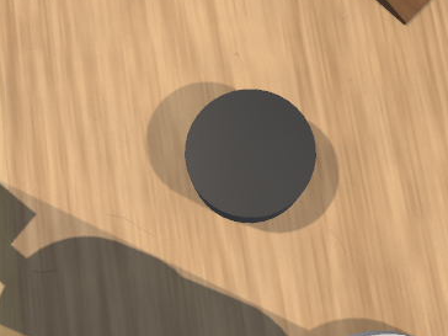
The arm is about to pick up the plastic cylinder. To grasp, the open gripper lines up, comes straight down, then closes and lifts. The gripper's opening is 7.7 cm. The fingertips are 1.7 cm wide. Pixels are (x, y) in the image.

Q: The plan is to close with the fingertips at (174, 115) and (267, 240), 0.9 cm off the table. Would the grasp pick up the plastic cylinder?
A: Yes
